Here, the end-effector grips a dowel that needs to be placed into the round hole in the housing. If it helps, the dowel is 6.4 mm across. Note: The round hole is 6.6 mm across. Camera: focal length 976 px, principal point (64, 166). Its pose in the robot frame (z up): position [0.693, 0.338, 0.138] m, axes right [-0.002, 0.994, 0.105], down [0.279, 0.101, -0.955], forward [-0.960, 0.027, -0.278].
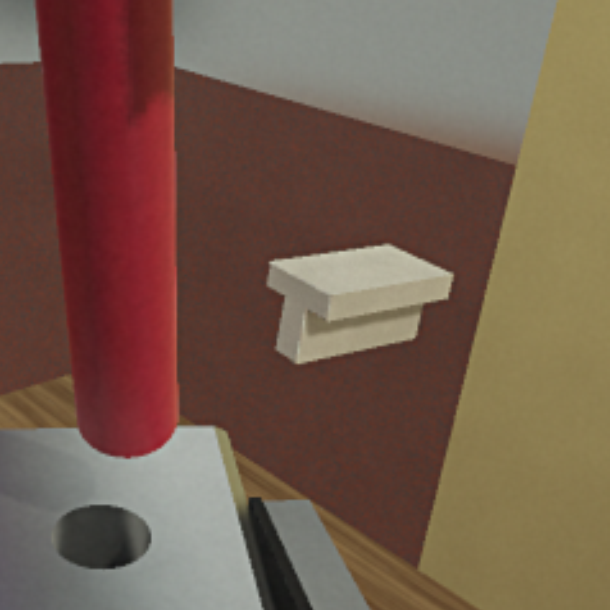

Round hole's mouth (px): (101, 535)
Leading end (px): (127, 416)
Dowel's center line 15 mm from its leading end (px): (116, 232)
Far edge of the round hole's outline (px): (101, 504)
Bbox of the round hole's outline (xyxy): [51, 504, 151, 569]
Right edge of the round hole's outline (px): (151, 536)
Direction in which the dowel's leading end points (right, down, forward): [0.07, 0.81, 0.57]
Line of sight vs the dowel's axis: 40 degrees
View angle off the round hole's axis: 53 degrees
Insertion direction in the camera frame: [0.02, 0.96, 0.28]
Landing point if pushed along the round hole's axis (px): (126, 536)
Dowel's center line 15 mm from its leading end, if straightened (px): (127, 190)
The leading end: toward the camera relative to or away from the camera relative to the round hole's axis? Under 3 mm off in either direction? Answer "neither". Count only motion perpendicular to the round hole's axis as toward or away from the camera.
neither
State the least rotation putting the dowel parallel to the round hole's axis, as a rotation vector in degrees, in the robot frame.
[-3, -19, -2]
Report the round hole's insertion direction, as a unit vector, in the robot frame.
[-0.01, 0.12, -0.99]
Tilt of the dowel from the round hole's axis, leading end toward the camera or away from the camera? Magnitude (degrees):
19 degrees away
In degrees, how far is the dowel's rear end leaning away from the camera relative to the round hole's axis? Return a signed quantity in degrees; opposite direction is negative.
-19
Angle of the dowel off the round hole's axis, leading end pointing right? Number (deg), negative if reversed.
2
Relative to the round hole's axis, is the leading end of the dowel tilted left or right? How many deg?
2 degrees right
